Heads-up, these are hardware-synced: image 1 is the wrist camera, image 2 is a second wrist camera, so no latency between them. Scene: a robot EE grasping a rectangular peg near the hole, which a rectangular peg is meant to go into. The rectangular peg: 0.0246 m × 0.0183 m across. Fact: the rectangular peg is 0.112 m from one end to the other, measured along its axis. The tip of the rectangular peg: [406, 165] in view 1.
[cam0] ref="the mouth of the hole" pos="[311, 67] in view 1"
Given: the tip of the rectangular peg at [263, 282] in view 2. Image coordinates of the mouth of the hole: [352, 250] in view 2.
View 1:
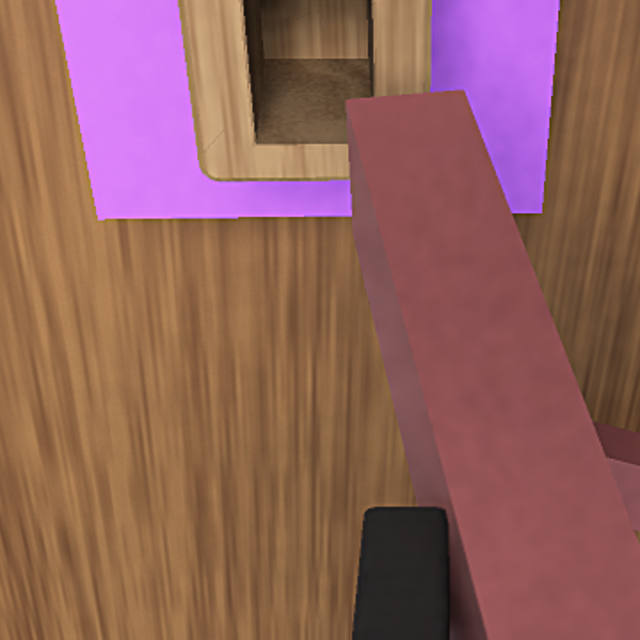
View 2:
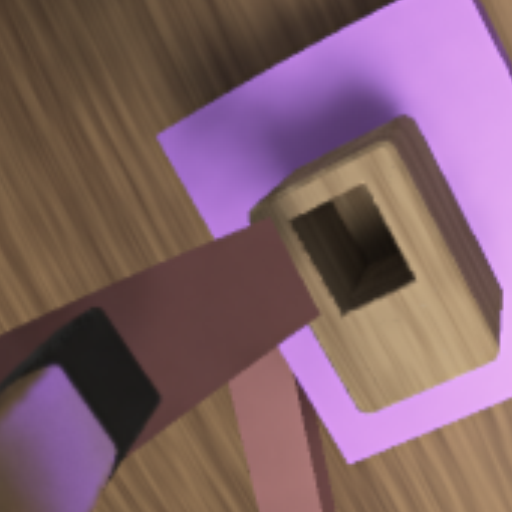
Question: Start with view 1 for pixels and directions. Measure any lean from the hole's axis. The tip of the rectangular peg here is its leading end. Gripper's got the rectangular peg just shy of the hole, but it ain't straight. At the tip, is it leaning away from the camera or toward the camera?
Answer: Toward

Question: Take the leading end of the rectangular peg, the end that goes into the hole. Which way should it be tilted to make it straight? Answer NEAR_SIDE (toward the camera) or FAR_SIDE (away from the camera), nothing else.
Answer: FAR_SIDE

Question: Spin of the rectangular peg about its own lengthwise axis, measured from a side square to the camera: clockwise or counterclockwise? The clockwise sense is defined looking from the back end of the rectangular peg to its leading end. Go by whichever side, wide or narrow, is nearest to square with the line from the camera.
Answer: clockwise

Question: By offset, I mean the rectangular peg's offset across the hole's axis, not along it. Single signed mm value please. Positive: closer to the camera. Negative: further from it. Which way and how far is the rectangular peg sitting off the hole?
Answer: -7.2

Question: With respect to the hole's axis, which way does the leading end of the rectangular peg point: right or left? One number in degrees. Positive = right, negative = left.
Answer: -7

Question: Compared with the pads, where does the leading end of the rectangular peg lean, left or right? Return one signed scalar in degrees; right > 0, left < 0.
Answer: -12

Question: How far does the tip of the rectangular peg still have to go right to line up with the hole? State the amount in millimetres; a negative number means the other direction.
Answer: -14.6

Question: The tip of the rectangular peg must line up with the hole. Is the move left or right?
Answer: left
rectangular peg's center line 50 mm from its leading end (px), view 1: [470, 377]
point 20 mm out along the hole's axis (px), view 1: [310, 114]
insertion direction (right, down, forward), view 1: [-0.09, -0.67, 0.74]
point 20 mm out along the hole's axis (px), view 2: [337, 275]
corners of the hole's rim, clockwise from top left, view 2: [288, 221], [363, 182], [416, 280], [342, 315]
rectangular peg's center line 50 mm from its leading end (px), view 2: [147, 348]
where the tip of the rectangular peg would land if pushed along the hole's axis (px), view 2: [288, 252]
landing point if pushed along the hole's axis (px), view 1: [398, 106]
